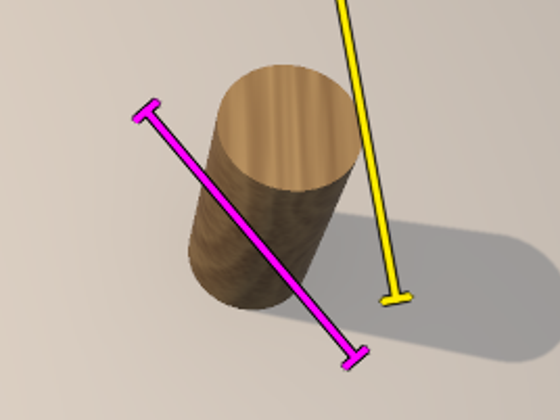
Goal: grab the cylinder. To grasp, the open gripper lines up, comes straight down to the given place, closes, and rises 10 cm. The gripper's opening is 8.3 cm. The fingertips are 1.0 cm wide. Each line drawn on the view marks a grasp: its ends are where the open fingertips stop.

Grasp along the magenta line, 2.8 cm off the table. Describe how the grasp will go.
It's held firmly, and lifts cleanly.
